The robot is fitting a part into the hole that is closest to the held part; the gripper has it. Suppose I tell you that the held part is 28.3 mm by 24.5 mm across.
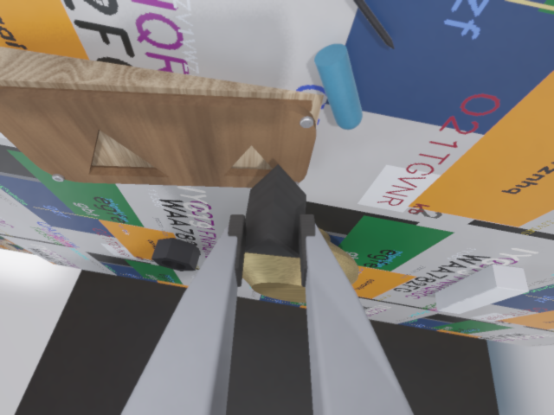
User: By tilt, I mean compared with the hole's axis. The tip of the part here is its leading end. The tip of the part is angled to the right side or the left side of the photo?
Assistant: It is angled to the right side.
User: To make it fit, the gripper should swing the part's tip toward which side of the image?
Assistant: Left
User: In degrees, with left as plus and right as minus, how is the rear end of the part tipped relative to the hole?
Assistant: +6°
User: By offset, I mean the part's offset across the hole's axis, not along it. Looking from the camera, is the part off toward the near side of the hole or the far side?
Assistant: Near side
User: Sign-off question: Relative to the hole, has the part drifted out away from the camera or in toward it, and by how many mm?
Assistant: In toward the camera, 1.4 mm
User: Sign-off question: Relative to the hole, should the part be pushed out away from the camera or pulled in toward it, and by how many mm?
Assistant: Out away from the camera, 1.4 mm
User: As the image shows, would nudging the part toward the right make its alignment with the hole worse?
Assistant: Yes
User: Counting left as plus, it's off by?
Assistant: -13.0 mm
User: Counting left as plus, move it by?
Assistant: 13.0 mm
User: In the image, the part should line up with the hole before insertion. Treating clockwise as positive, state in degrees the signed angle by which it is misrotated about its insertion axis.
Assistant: -3°
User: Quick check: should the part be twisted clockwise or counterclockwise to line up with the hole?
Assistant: clockwise
